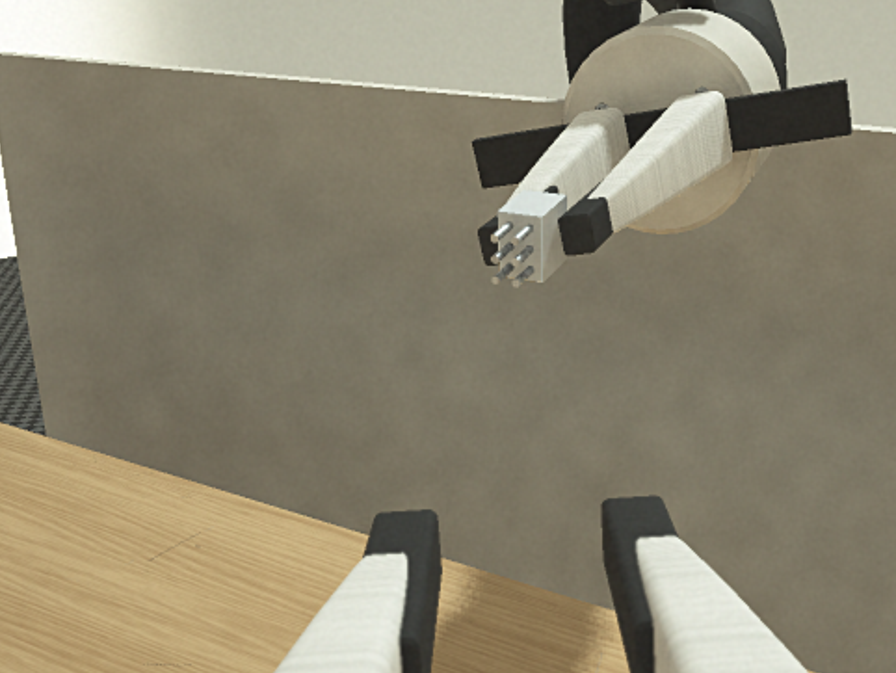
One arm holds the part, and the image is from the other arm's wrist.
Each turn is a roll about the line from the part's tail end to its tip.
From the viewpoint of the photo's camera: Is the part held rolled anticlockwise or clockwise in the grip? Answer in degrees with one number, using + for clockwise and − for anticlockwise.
13.3
